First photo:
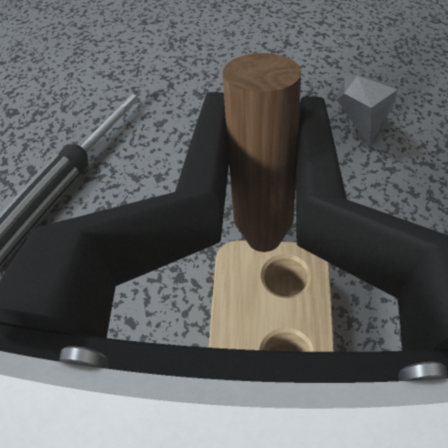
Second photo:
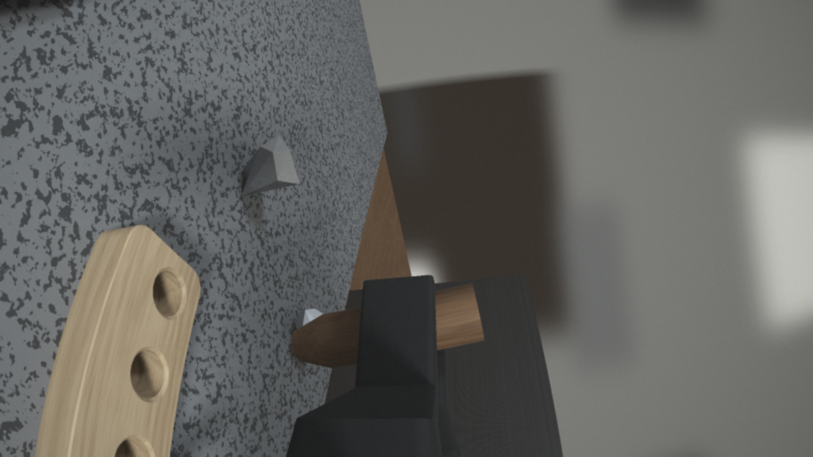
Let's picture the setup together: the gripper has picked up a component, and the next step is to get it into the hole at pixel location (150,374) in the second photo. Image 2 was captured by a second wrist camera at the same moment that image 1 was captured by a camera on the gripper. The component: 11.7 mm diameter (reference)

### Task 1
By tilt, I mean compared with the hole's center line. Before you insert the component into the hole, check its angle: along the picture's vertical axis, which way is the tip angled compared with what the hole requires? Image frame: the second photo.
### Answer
Down
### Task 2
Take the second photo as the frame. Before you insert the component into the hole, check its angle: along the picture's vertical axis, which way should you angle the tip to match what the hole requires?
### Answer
Up
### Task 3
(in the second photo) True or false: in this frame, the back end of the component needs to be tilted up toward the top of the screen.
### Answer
False
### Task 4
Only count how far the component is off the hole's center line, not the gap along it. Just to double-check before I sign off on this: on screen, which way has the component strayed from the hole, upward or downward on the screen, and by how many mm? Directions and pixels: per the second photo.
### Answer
Upward, 9.1 mm
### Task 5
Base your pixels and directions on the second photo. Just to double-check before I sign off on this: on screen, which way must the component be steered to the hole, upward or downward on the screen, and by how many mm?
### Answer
Downward, 9.1 mm
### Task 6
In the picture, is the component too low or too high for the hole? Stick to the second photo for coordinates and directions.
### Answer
It's too high in the picture.
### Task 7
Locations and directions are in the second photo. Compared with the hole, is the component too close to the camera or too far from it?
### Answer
Too close
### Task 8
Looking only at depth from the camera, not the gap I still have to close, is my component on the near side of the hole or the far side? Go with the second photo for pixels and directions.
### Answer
It's on the near side.
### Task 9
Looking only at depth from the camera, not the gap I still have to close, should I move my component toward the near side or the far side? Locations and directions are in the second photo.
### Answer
Toward the far side.
